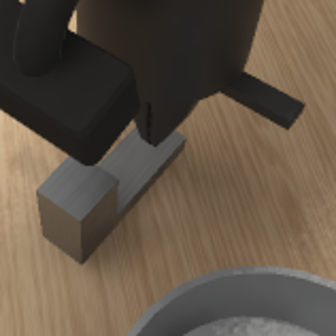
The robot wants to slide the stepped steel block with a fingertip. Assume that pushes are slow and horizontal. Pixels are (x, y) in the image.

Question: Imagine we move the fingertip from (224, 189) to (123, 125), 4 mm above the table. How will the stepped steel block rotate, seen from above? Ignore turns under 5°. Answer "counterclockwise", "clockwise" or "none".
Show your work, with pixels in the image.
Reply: In the image, it goes mostly left.
The center of mass is at (99, 193). Projected to the push's height, it's at (99, 205).
The push's line passes above the center of mass.
Pushing left, above the center of mass, turns it counterclockwise.
Answer: counterclockwise
